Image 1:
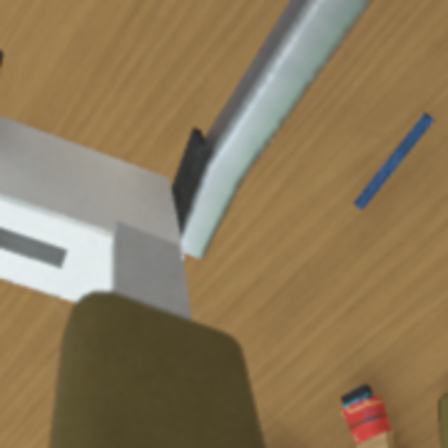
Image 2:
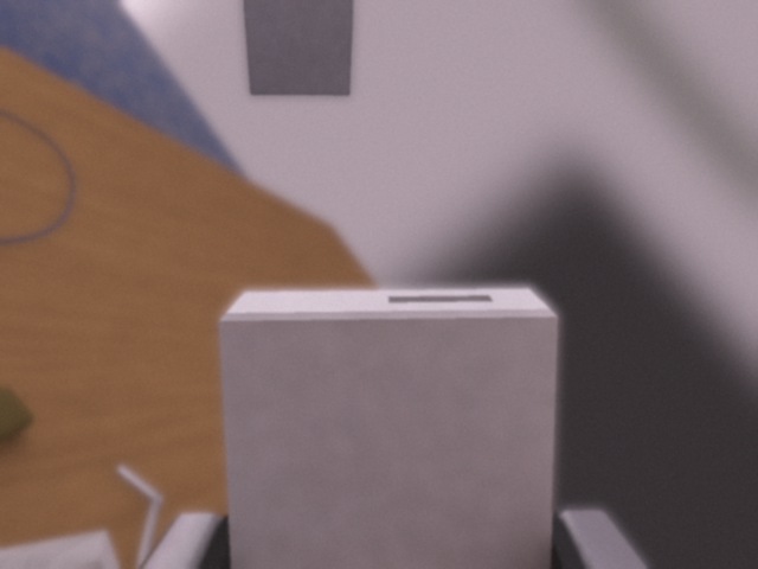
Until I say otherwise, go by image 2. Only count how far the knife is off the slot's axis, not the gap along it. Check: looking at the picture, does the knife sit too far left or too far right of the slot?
Too far left

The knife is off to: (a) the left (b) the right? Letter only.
a

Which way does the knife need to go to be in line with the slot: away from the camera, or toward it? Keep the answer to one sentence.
It needs to go away from the camera.

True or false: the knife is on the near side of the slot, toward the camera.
True

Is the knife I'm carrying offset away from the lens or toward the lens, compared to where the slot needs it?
It's offset toward the lens.
